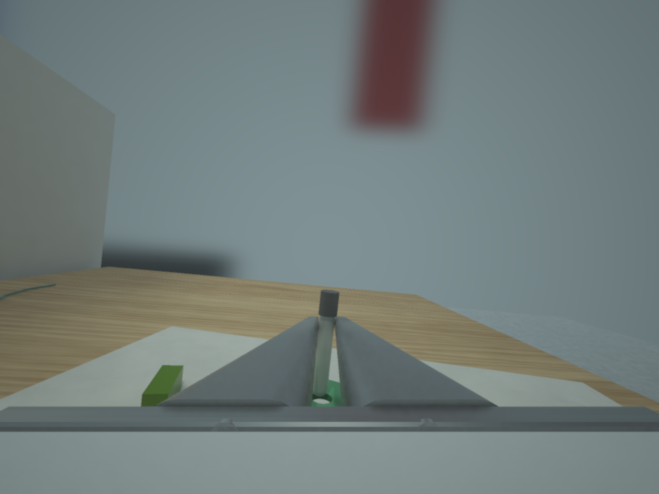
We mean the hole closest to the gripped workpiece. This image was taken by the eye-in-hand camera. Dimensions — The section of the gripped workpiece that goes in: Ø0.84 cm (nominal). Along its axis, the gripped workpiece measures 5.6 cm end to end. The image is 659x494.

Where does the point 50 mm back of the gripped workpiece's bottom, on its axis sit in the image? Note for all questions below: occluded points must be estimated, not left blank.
(329, 302)
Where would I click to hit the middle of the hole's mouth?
(321, 397)
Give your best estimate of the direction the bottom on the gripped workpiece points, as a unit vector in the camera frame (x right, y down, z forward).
[-0.11, 0.99, 0.01]
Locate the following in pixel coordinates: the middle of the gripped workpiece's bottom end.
(319, 395)
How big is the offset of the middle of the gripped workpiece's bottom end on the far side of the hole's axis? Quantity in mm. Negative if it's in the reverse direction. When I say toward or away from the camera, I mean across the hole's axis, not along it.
2.0
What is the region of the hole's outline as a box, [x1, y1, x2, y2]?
[311, 392, 332, 403]
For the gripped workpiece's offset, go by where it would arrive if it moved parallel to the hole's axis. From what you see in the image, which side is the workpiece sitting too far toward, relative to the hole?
The left
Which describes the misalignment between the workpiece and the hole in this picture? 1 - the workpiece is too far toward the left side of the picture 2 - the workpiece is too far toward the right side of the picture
1
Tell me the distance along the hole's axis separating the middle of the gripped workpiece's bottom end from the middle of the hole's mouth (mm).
0.2 mm
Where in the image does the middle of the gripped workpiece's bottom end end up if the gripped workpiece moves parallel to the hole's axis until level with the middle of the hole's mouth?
(319, 395)
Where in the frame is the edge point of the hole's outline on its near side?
(321, 403)
